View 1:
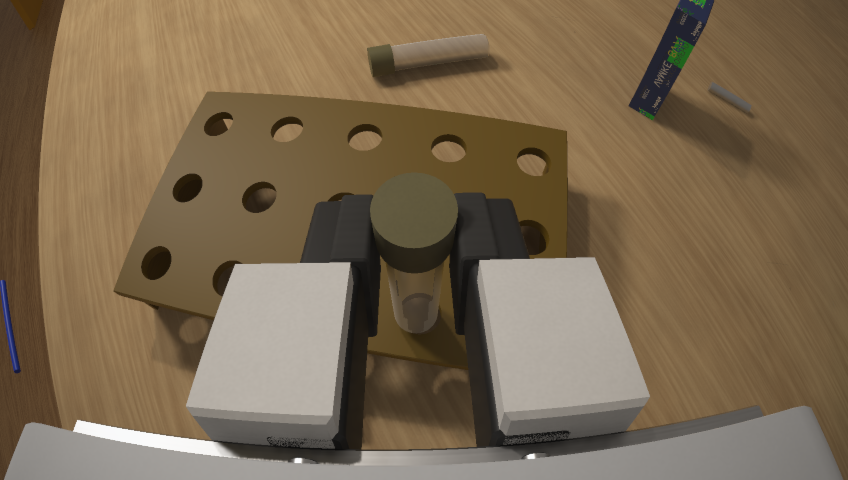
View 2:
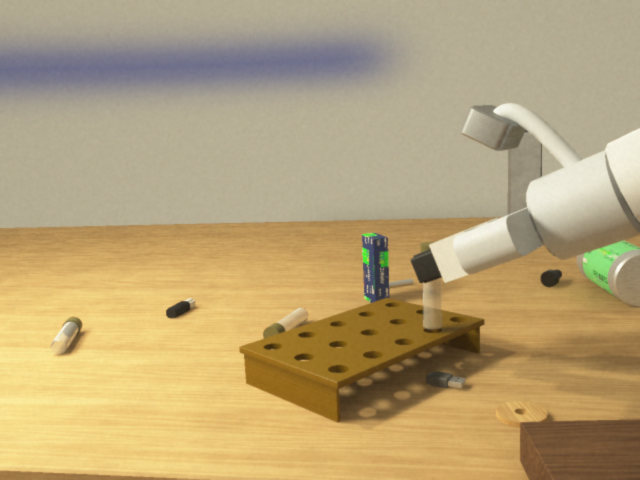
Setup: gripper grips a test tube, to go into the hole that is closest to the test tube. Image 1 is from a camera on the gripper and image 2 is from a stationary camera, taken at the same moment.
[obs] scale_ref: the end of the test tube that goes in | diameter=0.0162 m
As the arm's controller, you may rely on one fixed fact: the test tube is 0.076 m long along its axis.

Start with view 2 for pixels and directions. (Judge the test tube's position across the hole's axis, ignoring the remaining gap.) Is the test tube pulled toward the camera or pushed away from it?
pulled
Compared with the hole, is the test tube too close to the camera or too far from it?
Too close
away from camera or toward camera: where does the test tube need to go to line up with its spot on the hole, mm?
away from camera, 1.7 mm
